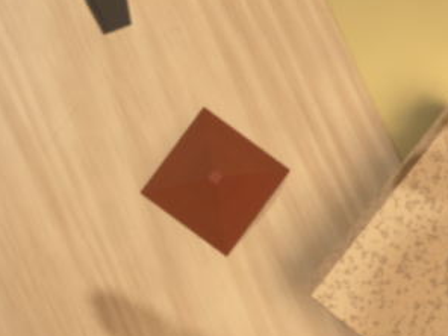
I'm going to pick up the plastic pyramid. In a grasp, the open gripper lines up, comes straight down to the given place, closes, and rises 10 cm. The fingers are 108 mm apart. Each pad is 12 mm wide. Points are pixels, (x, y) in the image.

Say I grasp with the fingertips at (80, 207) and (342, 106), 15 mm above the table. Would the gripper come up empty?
Yes.
